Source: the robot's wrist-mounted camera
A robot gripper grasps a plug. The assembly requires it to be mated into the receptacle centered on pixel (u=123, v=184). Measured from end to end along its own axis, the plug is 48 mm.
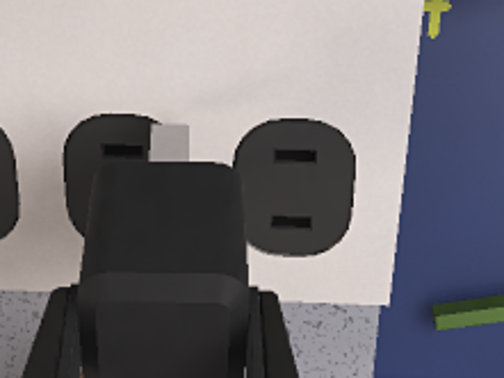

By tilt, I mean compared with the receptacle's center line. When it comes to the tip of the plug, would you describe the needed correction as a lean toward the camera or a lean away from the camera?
Away

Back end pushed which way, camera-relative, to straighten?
Toward the camera.

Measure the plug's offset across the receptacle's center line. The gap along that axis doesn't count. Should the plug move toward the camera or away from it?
away

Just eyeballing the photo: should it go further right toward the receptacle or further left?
It should go further left.

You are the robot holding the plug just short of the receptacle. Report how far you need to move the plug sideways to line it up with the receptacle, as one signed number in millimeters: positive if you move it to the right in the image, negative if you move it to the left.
-6.6 mm

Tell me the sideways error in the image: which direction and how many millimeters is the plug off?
Right, 6.6 mm

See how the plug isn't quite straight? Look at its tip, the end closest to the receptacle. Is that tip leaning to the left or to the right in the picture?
Left
